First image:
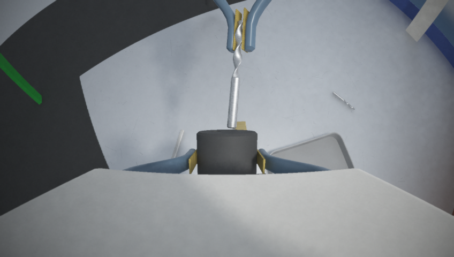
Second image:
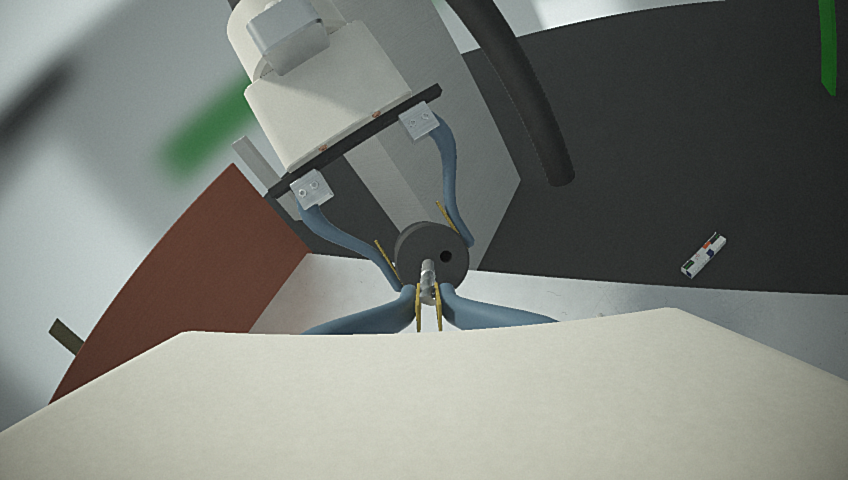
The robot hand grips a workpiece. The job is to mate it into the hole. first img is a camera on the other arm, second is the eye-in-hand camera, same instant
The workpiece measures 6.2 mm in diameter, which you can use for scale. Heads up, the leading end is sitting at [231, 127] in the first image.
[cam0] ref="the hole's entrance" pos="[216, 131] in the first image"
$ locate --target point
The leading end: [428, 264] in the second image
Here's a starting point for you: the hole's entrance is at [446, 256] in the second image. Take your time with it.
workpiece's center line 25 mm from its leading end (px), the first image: [234, 89]
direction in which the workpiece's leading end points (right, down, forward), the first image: [-0.09, 0.99, 0.10]
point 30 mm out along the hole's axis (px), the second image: [455, 264]
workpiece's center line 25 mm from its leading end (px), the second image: [428, 273]
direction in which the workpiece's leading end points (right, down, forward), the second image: [0.01, -0.09, 1.00]
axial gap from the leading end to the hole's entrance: 2.3 mm
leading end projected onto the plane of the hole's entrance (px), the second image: [427, 264]
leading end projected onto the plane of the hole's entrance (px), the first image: [231, 131]
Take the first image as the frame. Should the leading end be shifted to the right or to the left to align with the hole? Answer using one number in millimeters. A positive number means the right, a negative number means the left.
-10.1
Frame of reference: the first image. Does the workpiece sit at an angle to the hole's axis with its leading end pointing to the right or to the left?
left
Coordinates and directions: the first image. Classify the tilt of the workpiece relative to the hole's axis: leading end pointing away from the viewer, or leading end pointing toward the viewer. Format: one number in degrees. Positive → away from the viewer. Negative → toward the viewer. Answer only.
2
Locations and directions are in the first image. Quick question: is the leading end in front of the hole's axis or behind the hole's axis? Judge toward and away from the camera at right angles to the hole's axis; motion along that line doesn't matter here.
in front
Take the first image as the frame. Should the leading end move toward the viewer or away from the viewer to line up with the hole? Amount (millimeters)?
2.0 mm away
